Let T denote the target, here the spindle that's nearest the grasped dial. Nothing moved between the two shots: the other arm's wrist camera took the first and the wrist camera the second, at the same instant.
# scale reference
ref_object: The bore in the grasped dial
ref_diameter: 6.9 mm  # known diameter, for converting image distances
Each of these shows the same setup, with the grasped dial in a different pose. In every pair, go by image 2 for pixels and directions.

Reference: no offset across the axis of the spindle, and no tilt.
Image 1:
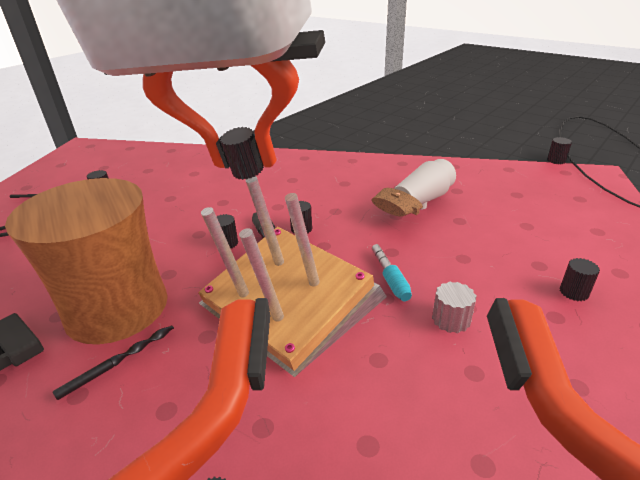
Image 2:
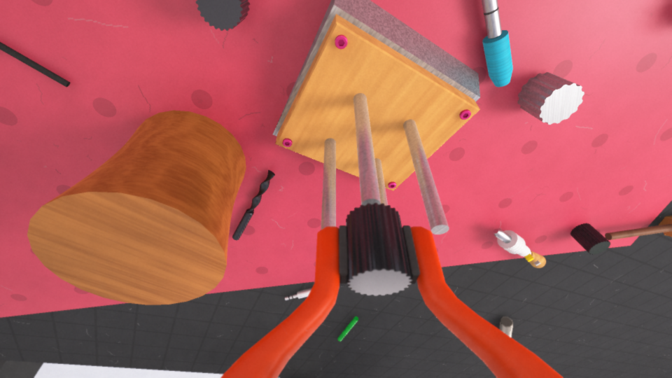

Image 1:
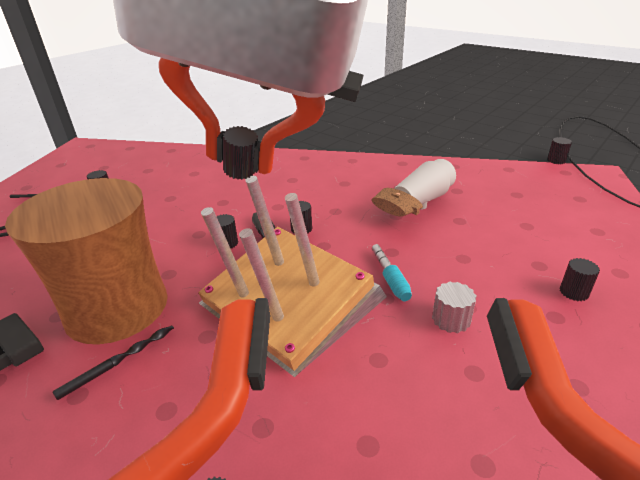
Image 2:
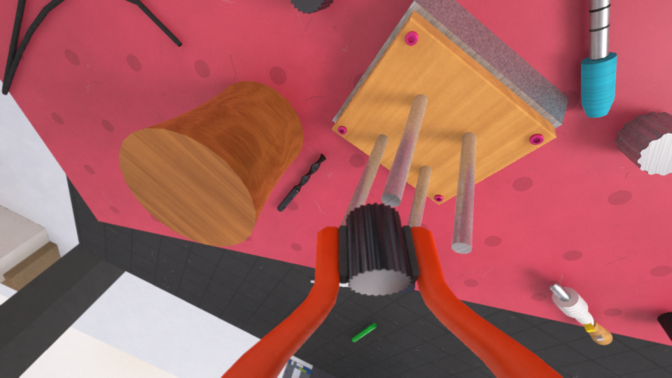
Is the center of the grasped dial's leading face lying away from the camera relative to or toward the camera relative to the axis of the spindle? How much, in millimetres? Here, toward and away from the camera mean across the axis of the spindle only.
Away, 2.2 mm
